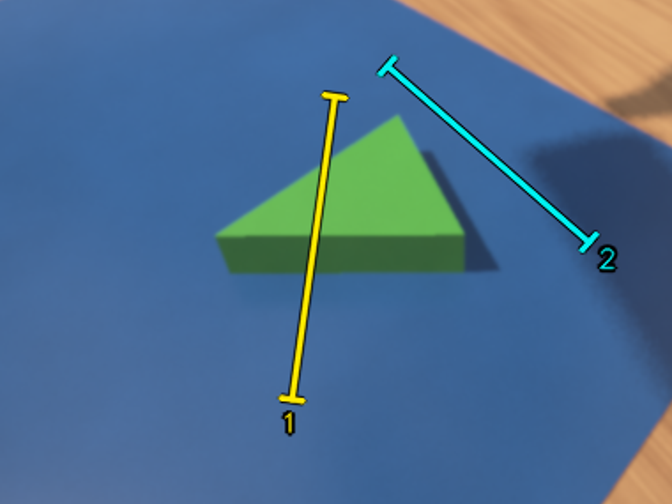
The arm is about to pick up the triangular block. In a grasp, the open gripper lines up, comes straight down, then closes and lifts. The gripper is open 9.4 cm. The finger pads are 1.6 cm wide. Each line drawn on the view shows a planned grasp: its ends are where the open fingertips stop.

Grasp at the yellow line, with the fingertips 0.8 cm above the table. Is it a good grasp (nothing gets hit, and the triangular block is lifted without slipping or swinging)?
Yes.
